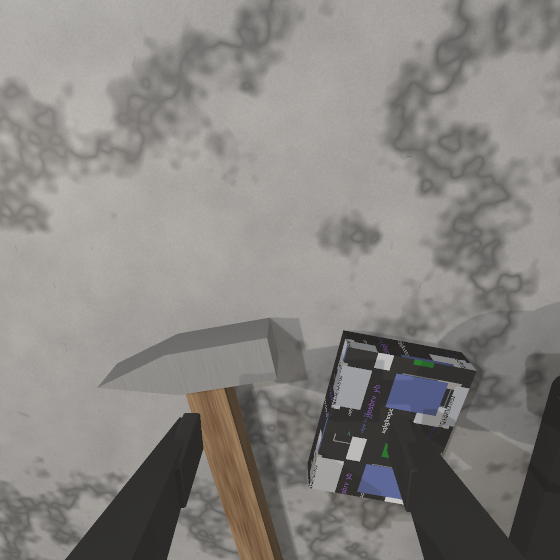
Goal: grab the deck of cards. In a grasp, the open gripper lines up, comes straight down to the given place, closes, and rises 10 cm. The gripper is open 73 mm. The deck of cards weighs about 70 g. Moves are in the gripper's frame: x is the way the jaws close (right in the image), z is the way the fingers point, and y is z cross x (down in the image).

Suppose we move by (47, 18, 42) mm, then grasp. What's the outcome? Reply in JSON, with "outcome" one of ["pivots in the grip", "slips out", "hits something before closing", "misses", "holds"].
{"outcome": "holds"}

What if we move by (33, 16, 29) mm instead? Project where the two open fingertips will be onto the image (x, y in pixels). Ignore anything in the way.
(287, 416) and (443, 417)

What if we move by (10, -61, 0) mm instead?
(217, 285) and (432, 284)

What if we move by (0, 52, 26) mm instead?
(221, 479) and (368, 481)
